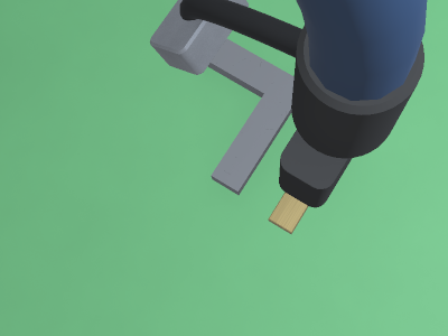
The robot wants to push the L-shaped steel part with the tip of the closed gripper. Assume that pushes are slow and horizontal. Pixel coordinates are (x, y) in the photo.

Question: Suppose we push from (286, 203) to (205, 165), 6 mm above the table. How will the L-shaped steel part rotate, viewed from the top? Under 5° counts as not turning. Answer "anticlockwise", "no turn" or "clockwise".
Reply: clockwise

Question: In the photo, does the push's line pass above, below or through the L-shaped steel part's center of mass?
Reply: Below it

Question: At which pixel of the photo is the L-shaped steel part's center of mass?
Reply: (249, 102)

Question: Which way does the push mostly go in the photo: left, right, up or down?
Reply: left
